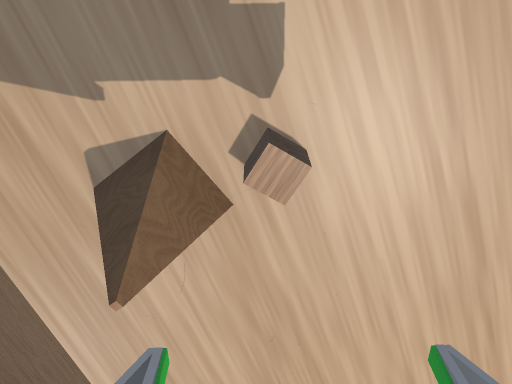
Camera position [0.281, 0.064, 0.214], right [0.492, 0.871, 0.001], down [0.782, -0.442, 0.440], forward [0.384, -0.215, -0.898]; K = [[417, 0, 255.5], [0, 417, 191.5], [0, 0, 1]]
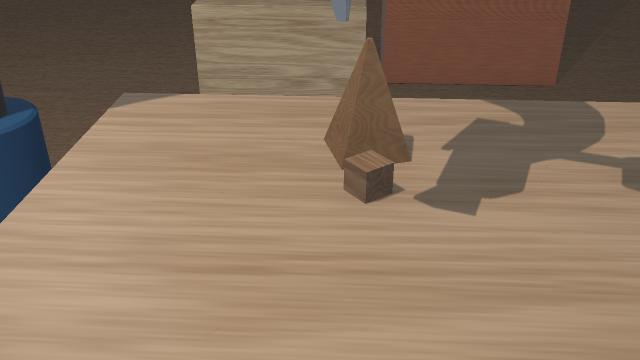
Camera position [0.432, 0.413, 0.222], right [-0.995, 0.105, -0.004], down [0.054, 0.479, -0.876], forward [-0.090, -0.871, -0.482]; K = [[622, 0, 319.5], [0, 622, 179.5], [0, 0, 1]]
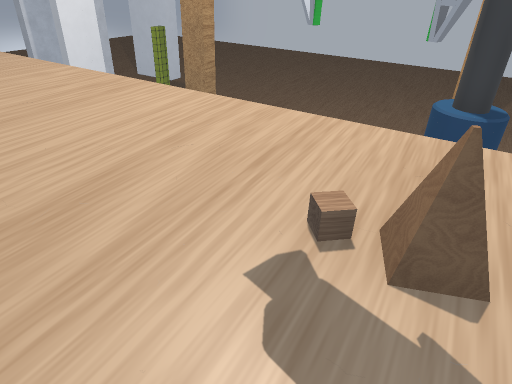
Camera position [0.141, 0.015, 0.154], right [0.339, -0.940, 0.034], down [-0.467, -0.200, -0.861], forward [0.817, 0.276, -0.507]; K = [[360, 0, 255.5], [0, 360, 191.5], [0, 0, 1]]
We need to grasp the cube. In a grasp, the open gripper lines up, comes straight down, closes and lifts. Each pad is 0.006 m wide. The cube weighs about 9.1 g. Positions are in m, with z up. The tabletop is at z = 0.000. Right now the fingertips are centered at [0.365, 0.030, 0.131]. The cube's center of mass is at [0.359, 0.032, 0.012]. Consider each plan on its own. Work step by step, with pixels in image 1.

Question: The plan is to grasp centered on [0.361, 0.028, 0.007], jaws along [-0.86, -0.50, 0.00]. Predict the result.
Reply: Open fingertips: [212, 135] and [325, 197]
Their height above the table: 0.007 m
Way in: clear.
The fingers overlap it by 0.018 m from their tips.
Width at the pads: 0.024 m
Once gripped, the pads press on it head-on.
Weight: about 9.1 g
Center of mass: [276, 165], 0.004 m horizontally from the middle of where it's gripped
The pads can hold that.
Answer: It's held firmly, and lifts cleanly.

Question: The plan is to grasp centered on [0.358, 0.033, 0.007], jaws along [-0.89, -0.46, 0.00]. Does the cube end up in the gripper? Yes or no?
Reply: Open fingertips: [218, 124] and [329, 192]
Their height above the table: 0.007 m
Way in: clear.
The fingers overlap it by 0.018 m from their tips.
Width at the pads: 0.024 m
Once gripped, the pads press on it head-on.
Weight: about 9.1 g
Center of mass: [276, 165], 0.001 m horizontally from the middle of where it's gripped
The pads can hold that.
Answer: Yes

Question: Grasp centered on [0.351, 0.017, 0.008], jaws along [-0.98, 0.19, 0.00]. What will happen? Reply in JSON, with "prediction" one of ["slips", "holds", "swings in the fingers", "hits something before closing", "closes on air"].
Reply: Open fingertips: [220, 101] and [264, 219]
Their height above the table: 0.008 m
Way in: clear.
The fingers overlap it by 0.017 m from their tips.
They meet a corner or a slope.
That's too steep for friction to hold.
Answer: {"prediction": "slips"}

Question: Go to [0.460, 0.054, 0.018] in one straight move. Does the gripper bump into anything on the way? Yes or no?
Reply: Path of the gripper's tip: [298, 353] to [389, 290]
Height above the table: 0.131 m to 0.018 m
Nothing is in the way.
Answer: No

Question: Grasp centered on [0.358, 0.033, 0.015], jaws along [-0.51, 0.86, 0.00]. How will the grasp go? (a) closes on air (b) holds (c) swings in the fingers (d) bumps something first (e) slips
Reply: Open fingertips: [243, 217] and [315, 105]
Their height above the table: 0.015 m
Way in: clear.
The fingers overlap it by 0.010 m from their tips.
Width at the pads: 0.024 m
Once gripped, the pads press on it head-on.
Weight: about 9.1 g
Center of mass: [276, 165], 0.000 m horizontally from the middle of where it's gripped
The pads can hold that.
Answer: b

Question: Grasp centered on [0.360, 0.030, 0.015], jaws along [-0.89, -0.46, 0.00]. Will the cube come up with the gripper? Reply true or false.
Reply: Open fingertips: [214, 136] and [327, 204]
Their height above the table: 0.015 m
Way in: clear.
The fingers overlap it by 0.010 m from their tips.
Width at the pads: 0.024 m
Once gripped, the pads press on it head-on.
Weight: about 9.1 g
Center of mass: [276, 165], 0.003 m horizontally from the middle of where it's gripped
The pads can hold that.
Answer: true

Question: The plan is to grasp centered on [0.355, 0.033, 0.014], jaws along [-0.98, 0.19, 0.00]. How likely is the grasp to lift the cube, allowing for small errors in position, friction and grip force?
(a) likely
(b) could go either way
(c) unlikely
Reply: Open fingertips: [252, 94] and [293, 216]
Their height above the table: 0.014 m
Way in: clear.
The fingers overlap it by 0.011 m from their tips.
Width at the pads: 0.034 m
Once gripped, the pads press on it head-on.
Weight: about 9.1 g
Center of mass: [276, 165], 0.001 m horizontally from the middle of where it's gripped
The pads can hold that.
Answer: a

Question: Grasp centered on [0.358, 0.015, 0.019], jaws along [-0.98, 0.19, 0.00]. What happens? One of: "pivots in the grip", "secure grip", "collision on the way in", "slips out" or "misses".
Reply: Open fingertips: [223, 120] and [268, 239]
Their height above the table: 0.019 m
Way in: clear.
The fingers overlap it by 0.005 m from their tips.
They meet a corner or a slope.
That's too steep for friction to hold.
Answer: slips out
